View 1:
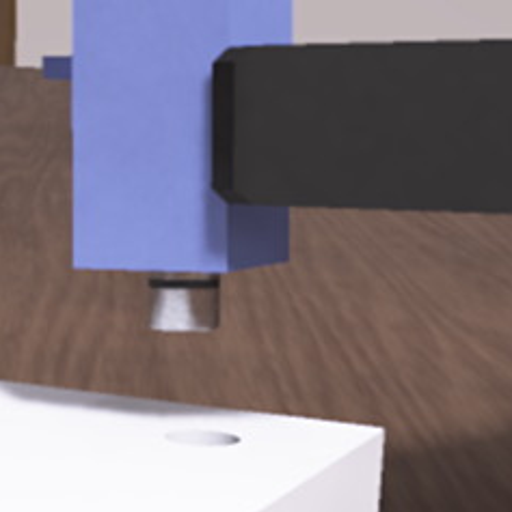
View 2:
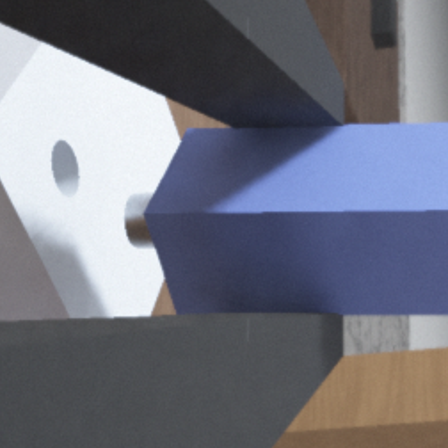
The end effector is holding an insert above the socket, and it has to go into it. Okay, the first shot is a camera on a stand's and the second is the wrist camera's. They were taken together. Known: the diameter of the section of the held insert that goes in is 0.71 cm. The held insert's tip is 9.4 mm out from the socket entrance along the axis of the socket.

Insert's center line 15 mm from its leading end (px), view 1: (184, 171)
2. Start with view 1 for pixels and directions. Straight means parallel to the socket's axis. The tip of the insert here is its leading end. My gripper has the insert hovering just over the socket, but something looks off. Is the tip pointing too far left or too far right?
Too far right.
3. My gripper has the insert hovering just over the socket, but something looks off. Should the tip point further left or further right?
Further left.
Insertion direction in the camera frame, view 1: [-0.05, 0.95, 0.30]
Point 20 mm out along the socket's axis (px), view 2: (215, 152)
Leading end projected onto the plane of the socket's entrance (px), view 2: (65, 228)
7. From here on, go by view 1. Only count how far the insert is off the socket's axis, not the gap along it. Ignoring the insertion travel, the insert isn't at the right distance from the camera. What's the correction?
Bring it closer to the camera.
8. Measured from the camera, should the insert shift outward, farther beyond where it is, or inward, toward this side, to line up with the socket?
Inward
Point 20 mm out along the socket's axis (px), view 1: (213, 229)
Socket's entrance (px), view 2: (65, 168)
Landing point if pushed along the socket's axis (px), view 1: (179, 420)
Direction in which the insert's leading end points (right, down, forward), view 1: [0.00, 0.98, 0.22]
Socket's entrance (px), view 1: (202, 438)
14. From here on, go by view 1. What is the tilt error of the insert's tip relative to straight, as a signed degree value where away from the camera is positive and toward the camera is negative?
-4.5°
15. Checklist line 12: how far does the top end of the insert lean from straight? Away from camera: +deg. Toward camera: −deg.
4.5°
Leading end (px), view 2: (135, 220)
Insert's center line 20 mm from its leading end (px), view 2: (290, 219)
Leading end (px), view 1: (183, 327)
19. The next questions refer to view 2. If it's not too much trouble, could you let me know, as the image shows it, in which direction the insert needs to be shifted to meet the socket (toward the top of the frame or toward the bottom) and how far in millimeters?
Toward the top of the frame, 7 mm
